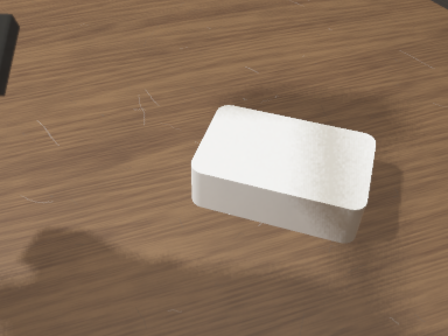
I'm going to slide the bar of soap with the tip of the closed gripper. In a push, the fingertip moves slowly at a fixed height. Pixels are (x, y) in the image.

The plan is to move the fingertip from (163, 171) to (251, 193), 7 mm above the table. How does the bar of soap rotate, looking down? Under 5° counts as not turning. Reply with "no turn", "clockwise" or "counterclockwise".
counterclockwise
